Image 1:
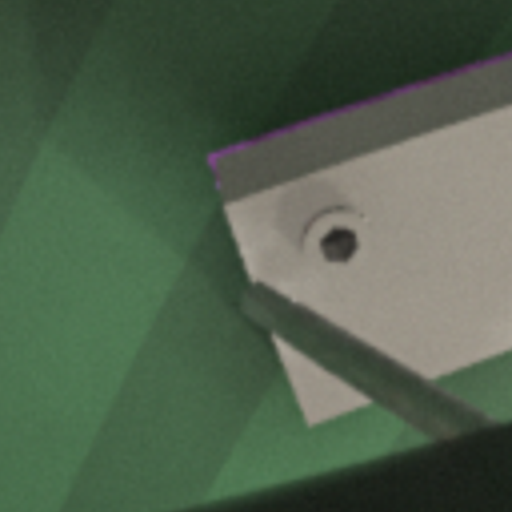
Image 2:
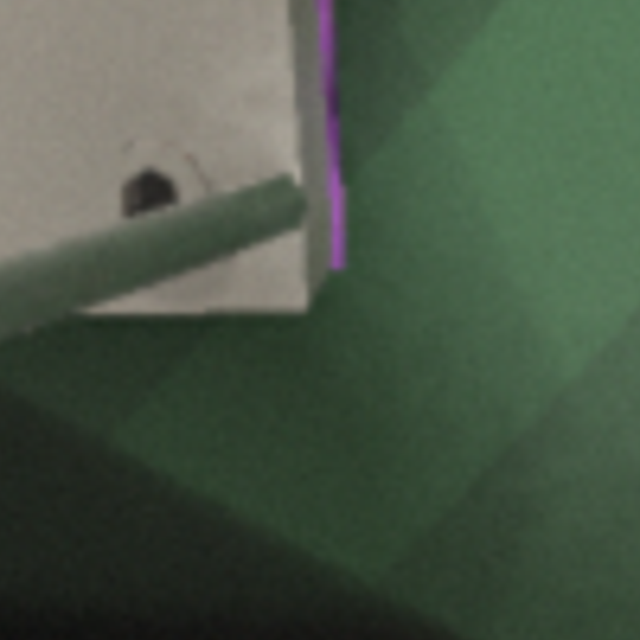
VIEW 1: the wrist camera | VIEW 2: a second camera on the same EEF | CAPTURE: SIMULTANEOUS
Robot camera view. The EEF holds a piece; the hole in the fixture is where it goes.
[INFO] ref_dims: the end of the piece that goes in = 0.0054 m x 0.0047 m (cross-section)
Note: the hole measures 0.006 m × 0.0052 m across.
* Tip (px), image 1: (256, 299)
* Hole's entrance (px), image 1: (339, 245)
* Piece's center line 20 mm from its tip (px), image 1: (332, 348)
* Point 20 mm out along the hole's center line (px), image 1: (366, 310)
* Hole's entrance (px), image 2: (149, 199)
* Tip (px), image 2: (284, 202)
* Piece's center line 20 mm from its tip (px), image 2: (147, 249)
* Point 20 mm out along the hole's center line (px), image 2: (93, 249)
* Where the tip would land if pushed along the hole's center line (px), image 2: (294, 188)
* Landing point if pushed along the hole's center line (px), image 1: (252, 280)
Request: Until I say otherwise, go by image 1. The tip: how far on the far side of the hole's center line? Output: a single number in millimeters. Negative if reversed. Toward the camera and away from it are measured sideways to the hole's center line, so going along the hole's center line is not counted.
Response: 0.8
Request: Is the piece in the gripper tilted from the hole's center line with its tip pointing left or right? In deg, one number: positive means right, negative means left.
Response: -22
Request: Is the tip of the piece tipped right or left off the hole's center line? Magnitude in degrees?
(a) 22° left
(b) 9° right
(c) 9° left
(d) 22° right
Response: a
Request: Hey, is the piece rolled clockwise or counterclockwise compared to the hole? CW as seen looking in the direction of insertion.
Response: Clockwise
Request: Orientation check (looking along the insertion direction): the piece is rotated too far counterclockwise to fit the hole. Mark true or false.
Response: False
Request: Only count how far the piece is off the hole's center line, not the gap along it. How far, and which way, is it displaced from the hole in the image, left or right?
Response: 13.1 mm left
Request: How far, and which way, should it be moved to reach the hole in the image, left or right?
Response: 13.1 mm right
